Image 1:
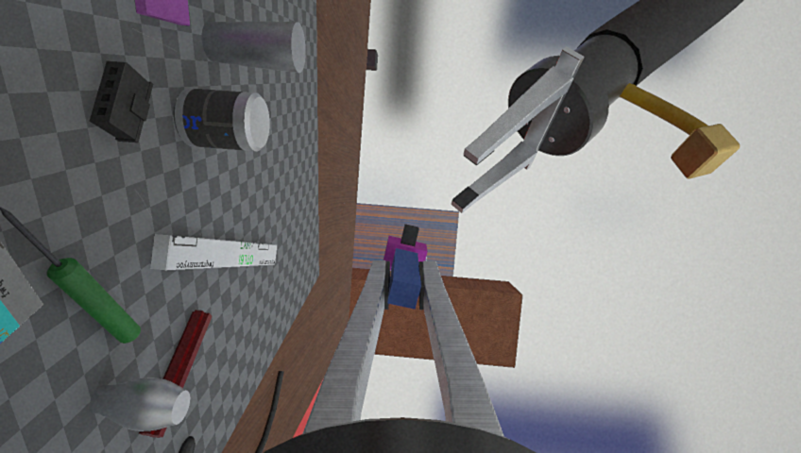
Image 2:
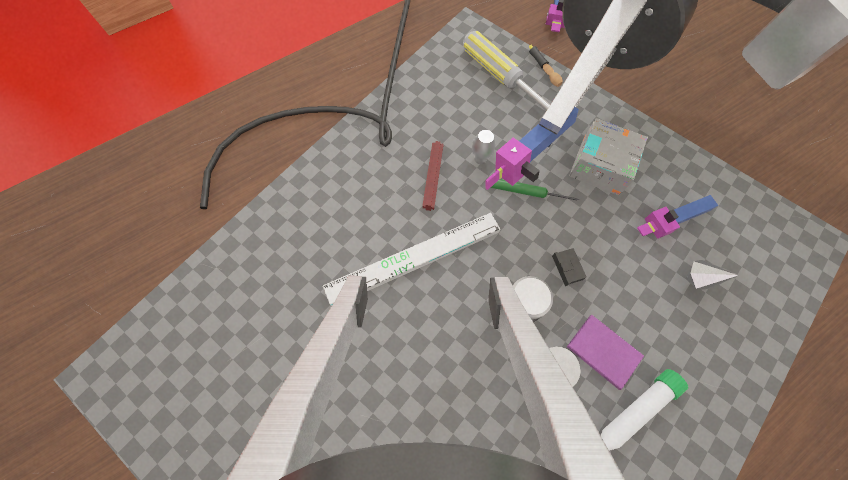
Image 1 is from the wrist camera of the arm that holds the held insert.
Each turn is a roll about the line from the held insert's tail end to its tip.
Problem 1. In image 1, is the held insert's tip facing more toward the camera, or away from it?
away

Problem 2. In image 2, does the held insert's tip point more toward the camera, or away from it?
toward

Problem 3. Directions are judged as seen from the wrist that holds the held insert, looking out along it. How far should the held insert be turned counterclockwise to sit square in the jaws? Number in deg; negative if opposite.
13

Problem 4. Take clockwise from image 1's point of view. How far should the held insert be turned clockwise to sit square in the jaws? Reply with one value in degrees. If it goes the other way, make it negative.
-13
